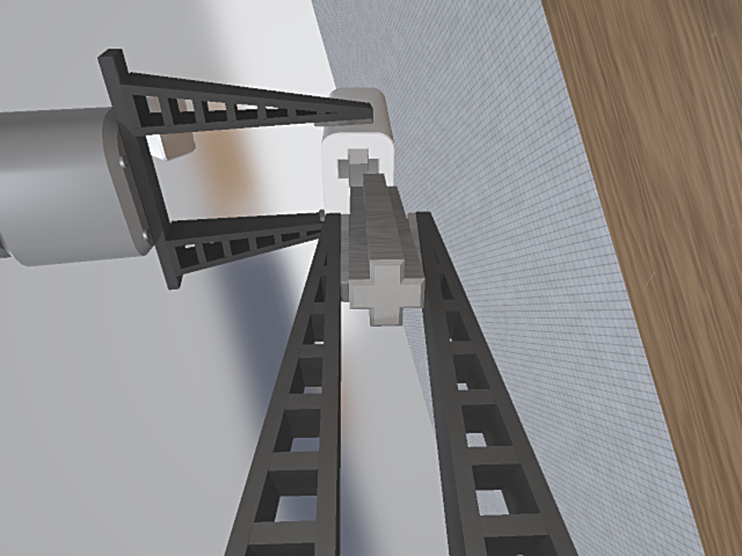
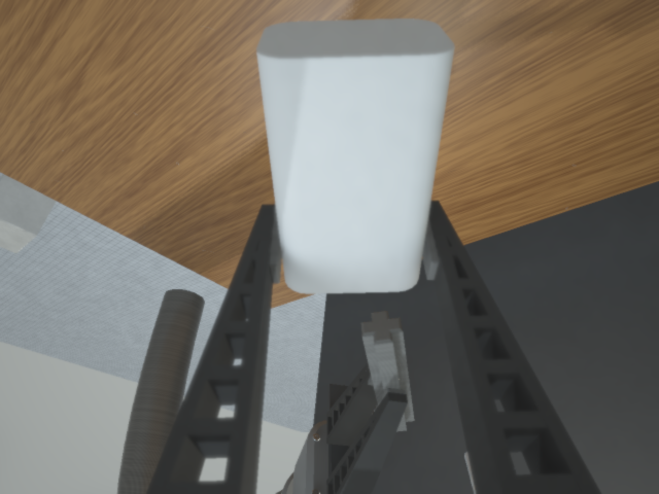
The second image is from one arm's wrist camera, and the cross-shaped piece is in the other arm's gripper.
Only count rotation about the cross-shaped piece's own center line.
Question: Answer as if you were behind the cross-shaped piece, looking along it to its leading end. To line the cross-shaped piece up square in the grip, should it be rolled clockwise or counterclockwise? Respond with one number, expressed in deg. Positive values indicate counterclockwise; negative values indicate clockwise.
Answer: 0
